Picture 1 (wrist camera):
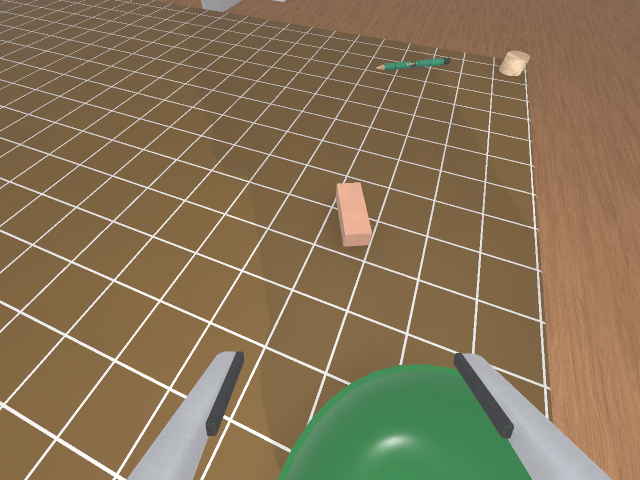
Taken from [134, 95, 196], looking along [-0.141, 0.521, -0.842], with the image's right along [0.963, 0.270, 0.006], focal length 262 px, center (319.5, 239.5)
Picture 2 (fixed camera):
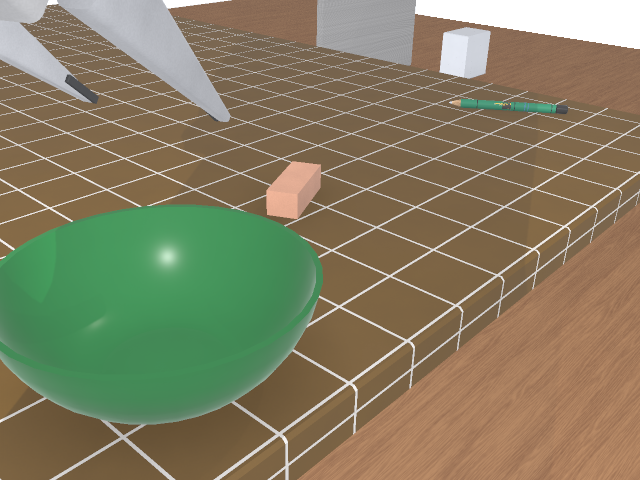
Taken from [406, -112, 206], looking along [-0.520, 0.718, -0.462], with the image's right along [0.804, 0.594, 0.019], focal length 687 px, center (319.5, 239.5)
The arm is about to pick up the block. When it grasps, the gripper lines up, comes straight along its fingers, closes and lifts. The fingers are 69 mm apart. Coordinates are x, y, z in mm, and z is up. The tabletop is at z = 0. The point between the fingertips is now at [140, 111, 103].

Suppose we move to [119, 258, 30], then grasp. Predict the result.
The fingers miss it, and close on air.

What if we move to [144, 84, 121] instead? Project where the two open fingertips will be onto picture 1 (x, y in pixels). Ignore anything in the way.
[189, 477] and [507, 479]
